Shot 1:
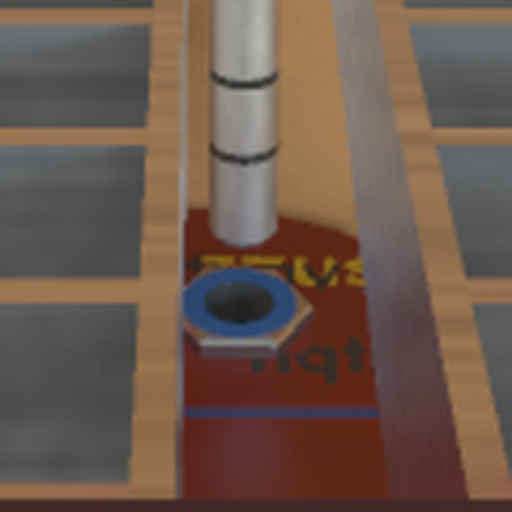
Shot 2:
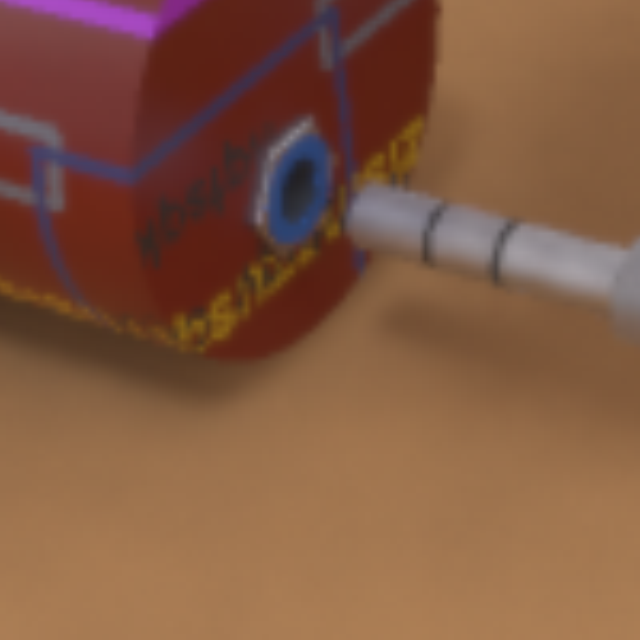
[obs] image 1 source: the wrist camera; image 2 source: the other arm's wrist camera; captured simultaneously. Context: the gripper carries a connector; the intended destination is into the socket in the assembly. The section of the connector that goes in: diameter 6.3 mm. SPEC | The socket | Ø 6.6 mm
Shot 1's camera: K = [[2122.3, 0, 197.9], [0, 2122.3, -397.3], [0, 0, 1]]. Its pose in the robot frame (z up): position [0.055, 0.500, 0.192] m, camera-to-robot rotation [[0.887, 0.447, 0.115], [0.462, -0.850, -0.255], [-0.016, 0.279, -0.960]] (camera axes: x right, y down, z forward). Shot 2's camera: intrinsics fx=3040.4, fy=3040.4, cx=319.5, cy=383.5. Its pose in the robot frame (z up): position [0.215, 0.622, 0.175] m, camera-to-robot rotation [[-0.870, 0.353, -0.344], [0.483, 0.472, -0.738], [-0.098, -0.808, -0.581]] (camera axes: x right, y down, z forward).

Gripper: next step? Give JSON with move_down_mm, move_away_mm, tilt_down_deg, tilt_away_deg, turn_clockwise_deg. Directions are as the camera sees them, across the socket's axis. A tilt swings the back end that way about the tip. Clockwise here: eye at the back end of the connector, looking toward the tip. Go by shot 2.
{"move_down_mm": -0.6, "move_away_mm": -0.1, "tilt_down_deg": 0, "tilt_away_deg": 0, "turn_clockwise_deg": 0}
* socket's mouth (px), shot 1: (239, 302)
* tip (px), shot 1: (243, 233)
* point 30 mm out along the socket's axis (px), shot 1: (240, 10)
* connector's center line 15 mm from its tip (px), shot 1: (244, 87)
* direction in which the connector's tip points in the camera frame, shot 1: [0.00, 0.96, 0.28]
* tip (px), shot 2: (358, 213)
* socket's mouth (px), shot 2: (299, 190)
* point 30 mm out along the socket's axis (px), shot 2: (570, 263)
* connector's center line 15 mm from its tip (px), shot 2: (494, 250)
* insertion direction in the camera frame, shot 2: [-0.83, -0.26, 0.50]
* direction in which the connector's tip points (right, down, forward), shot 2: [-0.83, -0.26, 0.50]
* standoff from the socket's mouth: 7 mm
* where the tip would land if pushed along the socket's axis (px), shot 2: (297, 196)
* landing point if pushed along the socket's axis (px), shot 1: (242, 299)
